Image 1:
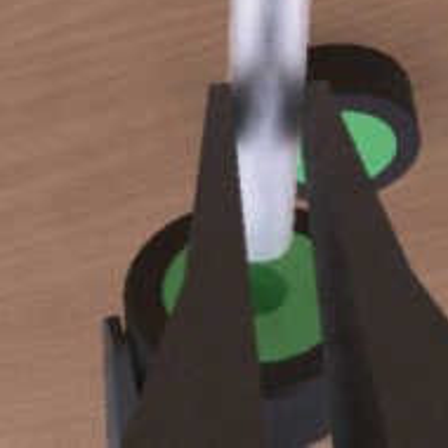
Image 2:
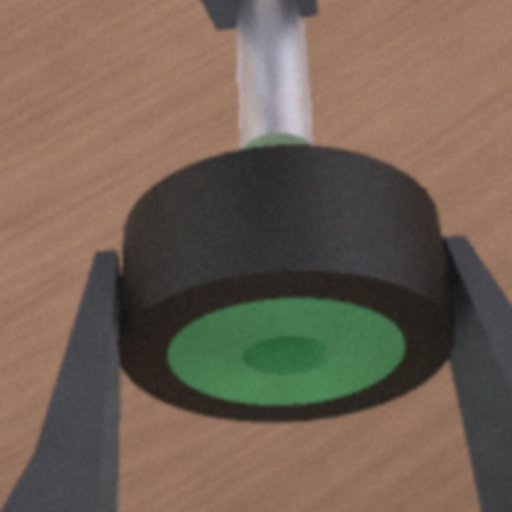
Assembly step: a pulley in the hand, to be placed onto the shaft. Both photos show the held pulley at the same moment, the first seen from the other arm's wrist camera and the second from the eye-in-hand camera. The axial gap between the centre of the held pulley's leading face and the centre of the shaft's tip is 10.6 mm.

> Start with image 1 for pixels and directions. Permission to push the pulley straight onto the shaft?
Yes. It's lined up and straight, so push it straight on.
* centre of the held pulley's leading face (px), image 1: (254, 289)
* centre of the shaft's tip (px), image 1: (257, 236)
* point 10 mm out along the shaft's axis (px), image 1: (254, 287)
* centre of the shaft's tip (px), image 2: (277, 155)
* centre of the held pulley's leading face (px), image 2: (281, 233)
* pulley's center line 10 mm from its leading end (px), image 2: (284, 314)
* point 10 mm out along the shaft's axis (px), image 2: (280, 229)
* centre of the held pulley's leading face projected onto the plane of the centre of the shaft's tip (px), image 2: (277, 155)
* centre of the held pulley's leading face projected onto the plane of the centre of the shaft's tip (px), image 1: (257, 236)

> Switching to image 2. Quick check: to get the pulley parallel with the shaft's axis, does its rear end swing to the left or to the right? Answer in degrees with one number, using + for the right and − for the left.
0
